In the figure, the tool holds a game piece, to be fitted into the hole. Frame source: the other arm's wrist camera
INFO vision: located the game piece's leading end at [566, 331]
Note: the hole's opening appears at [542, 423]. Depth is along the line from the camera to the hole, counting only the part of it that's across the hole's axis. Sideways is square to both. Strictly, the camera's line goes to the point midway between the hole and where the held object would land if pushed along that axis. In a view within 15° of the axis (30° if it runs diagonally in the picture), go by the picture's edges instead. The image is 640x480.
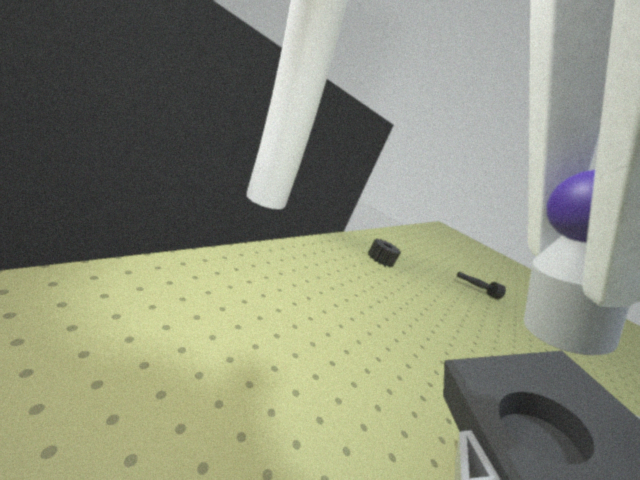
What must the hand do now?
It's lined up and straight, so guide it straight in.
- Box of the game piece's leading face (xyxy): [526, 312, 612, 355]
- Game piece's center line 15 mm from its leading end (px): [582, 260]
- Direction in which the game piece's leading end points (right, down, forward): [0.12, 0.94, 0.33]
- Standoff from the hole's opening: 25 mm
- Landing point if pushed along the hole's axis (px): [546, 424]
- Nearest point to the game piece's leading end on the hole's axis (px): [562, 331]
